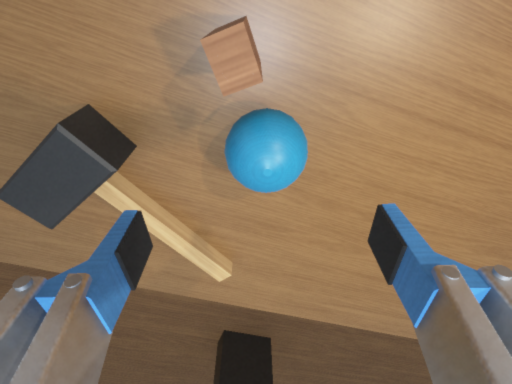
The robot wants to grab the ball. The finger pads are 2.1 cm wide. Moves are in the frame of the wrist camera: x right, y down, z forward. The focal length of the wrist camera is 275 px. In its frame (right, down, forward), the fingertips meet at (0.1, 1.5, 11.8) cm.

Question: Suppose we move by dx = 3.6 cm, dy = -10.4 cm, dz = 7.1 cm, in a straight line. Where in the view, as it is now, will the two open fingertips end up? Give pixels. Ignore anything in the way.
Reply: (240, 63) and (381, 59)

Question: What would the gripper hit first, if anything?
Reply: The tall block
